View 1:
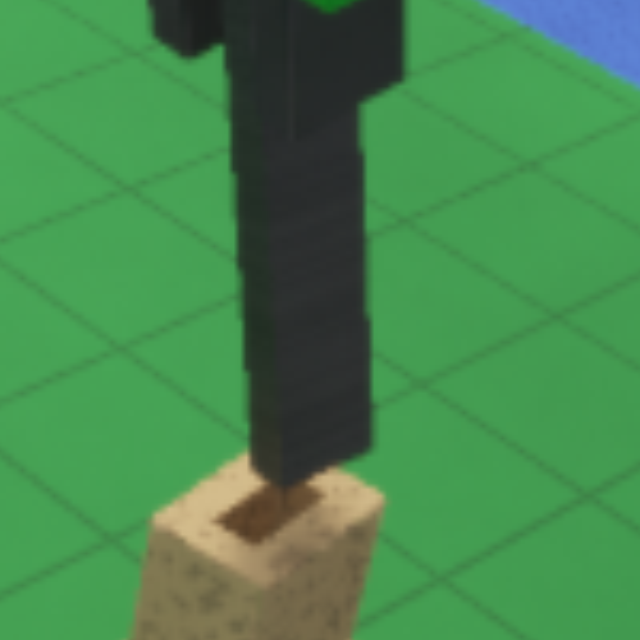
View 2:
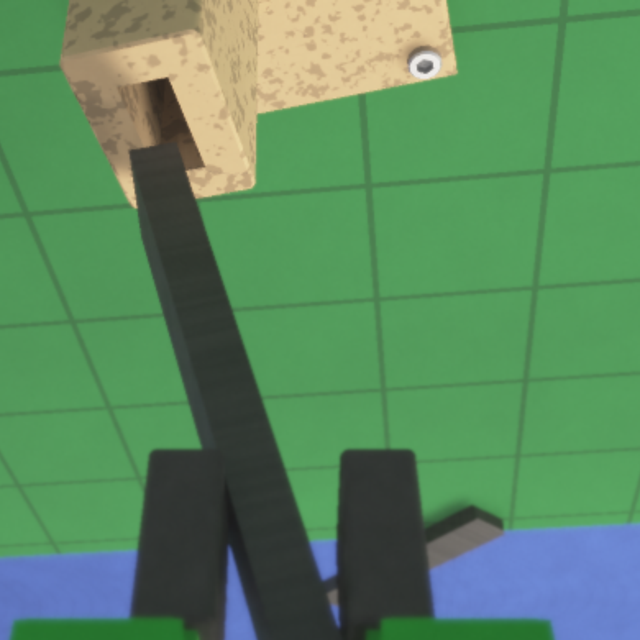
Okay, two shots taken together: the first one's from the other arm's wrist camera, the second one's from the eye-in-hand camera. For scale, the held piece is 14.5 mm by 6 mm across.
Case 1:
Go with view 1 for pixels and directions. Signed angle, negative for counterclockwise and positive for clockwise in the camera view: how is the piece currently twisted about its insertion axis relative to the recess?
14°
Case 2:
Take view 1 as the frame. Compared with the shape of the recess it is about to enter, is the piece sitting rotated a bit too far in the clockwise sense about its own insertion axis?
Yes
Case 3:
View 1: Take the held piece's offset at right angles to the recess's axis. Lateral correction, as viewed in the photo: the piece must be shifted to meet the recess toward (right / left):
Left
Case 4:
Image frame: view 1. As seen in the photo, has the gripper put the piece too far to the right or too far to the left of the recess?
It has put it too far to the right.
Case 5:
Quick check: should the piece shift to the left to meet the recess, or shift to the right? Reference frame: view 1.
It should shift to the left.
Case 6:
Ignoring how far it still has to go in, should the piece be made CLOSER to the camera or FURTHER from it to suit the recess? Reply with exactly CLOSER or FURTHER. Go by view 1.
CLOSER
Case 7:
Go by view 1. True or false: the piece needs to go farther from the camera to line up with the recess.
False
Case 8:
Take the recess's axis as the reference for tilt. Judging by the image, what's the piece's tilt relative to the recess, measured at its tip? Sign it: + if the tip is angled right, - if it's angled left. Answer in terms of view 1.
14°
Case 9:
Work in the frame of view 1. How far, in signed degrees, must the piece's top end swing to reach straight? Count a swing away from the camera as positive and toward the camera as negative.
-8°
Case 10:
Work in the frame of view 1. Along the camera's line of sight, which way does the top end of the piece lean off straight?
Away from the camera
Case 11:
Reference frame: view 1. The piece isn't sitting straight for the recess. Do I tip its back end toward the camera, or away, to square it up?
Toward
